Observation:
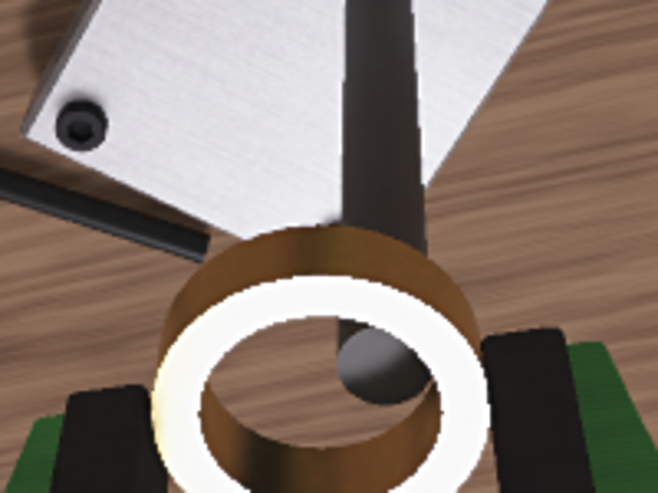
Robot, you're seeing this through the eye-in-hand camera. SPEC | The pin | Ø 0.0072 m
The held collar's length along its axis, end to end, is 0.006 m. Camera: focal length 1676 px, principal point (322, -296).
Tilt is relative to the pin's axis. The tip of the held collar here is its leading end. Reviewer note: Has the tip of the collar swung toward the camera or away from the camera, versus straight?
The tip has swung 2° toward the camera.
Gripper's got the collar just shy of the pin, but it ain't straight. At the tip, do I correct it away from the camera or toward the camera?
Away
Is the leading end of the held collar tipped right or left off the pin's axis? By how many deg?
left, 2°
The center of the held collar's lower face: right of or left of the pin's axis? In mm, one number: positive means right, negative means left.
-4.8
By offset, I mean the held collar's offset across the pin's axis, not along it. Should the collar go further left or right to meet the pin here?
right
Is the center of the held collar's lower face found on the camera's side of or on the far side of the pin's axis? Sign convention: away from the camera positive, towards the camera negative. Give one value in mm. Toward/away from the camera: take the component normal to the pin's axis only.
-1.3
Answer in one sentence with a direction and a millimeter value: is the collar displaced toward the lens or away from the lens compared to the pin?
It is displaced 1.3 mm toward the lens.
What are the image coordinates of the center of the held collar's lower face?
(320, 355)
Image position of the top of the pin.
(385, 365)
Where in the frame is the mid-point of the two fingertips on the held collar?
(322, 405)
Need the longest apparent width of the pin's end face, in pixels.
97 px
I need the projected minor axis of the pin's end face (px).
79 px
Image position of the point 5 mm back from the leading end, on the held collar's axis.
(320, 405)
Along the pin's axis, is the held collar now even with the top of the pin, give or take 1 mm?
yes
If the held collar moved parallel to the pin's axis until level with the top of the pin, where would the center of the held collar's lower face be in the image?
(320, 350)
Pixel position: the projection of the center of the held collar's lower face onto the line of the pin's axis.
(385, 371)
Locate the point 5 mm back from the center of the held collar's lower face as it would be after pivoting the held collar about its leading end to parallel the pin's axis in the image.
(318, 404)
